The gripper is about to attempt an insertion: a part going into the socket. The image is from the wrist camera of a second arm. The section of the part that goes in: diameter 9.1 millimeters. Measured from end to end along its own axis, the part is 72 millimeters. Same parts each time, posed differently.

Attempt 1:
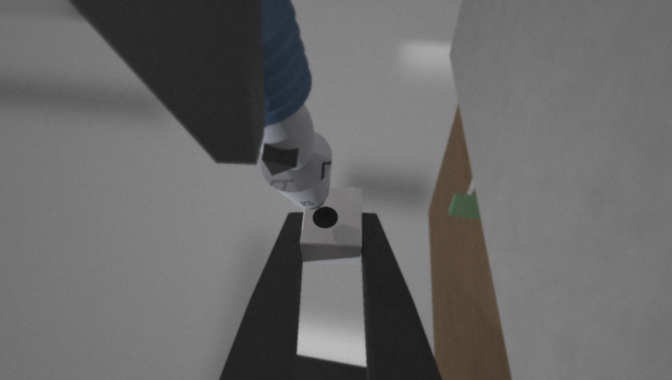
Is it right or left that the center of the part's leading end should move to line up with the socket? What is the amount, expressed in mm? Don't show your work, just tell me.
3.6 mm right
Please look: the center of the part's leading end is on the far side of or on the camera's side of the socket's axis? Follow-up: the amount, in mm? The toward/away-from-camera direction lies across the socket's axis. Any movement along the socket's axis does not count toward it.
0.4 mm to the far side
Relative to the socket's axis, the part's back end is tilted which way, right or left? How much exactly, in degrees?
8 degrees left
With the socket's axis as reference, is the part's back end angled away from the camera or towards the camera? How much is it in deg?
11 degrees towards

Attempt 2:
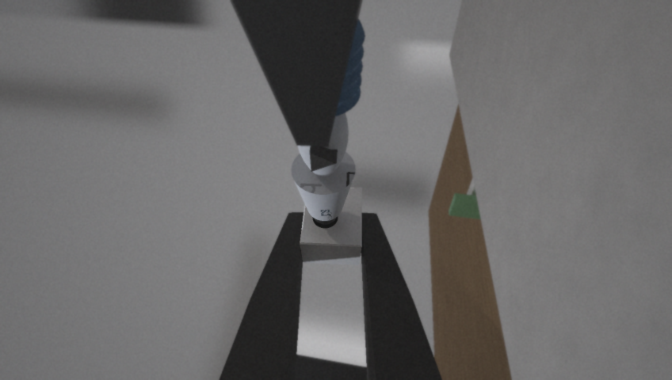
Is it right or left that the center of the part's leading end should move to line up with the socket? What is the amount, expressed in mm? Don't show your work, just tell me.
0.0 mm
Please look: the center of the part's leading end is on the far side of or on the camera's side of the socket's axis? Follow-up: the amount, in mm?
0.1 mm to the far side
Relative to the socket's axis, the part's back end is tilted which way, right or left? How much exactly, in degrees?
0 degrees
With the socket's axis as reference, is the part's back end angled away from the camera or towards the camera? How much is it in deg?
0 degrees

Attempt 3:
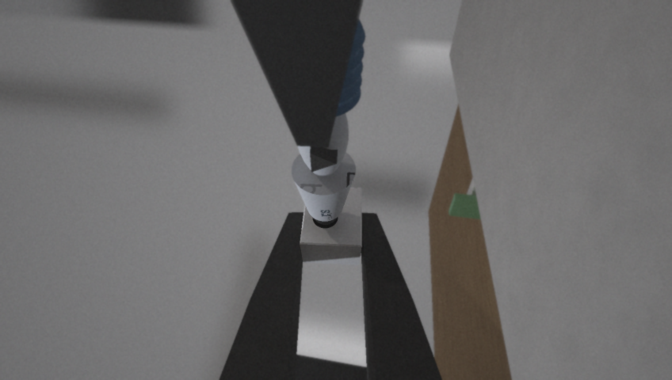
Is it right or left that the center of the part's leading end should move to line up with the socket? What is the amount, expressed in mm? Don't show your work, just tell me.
0.1 mm left
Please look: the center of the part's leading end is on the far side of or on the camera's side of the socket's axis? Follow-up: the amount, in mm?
0.0 mm
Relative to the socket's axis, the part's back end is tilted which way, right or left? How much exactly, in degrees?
0 degrees
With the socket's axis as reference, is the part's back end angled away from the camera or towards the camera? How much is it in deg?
0 degrees

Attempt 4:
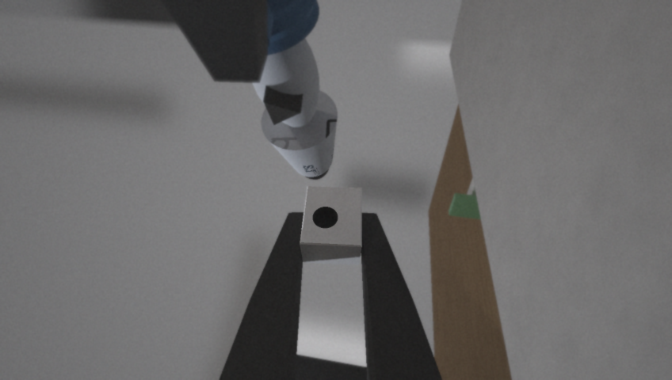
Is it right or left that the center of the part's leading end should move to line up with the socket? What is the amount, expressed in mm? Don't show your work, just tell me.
2.2 mm right
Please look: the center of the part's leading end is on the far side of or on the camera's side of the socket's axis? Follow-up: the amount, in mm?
4.4 mm to the far side
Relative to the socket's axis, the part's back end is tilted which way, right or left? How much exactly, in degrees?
7 degrees left
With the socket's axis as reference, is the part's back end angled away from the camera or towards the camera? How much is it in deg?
10 degrees towards

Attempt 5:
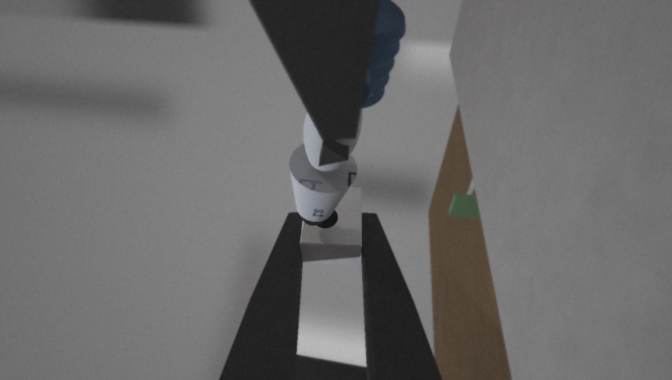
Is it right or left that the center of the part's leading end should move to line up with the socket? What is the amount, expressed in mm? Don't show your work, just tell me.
4.7 mm right
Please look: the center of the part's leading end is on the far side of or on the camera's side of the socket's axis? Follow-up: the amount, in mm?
3.4 mm to the camera's side
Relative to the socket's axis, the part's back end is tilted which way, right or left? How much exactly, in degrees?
10 degrees right
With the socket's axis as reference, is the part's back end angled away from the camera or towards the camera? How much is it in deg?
0 degrees

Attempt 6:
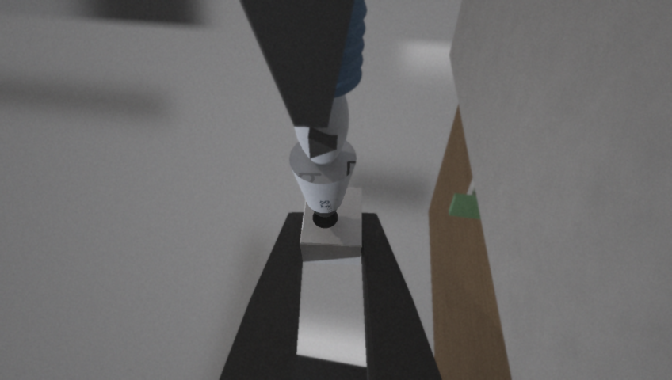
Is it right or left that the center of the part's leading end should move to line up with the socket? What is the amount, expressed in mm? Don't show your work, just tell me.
0.0 mm
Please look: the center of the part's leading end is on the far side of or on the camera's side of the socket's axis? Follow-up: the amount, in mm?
0.0 mm
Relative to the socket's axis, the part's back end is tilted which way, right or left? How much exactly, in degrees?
0 degrees
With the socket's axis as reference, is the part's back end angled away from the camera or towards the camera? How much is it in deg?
0 degrees

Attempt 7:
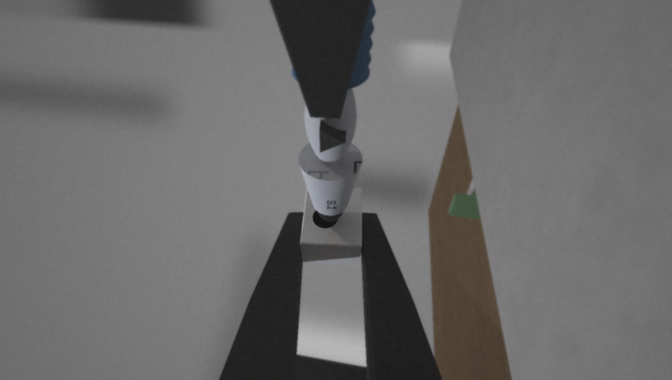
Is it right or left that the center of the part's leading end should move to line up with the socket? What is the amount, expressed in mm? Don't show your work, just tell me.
1.9 mm left
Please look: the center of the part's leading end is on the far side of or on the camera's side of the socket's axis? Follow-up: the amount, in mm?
0.2 mm to the camera's side
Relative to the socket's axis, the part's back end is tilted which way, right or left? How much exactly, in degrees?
1 degree right
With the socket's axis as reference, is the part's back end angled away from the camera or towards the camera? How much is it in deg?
6 degrees away

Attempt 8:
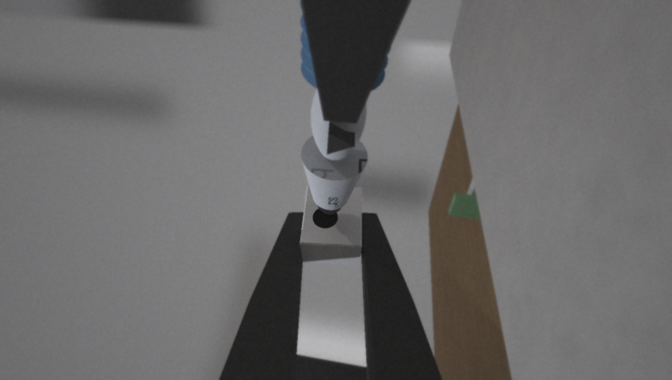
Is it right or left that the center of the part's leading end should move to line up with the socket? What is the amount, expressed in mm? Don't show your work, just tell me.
1.6 mm left
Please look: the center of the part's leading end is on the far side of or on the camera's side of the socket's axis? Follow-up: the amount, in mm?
1.0 mm to the far side
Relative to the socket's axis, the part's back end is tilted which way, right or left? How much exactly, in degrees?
4 degrees right
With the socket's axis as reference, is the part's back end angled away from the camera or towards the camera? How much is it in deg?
0 degrees
